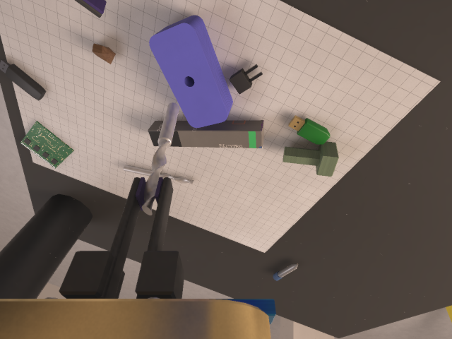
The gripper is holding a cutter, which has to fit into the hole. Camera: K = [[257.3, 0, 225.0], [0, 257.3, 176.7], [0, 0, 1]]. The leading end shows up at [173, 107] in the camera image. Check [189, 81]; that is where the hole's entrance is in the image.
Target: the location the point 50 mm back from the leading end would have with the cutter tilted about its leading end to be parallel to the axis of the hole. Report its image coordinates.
[147, 143]
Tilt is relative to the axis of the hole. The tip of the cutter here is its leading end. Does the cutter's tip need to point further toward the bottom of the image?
Yes
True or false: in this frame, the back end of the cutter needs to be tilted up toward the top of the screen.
True
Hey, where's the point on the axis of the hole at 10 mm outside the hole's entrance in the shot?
[185, 86]
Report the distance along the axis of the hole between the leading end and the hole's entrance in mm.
41.6 mm
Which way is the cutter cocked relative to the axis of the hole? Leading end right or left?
left
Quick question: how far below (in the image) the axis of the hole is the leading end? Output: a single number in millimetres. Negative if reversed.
3.3
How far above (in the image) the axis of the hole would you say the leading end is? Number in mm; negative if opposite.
-3.3
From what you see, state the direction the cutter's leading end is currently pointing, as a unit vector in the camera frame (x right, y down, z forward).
[0.00, -0.73, 0.69]
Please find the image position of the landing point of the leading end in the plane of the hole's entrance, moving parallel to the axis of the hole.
[189, 85]
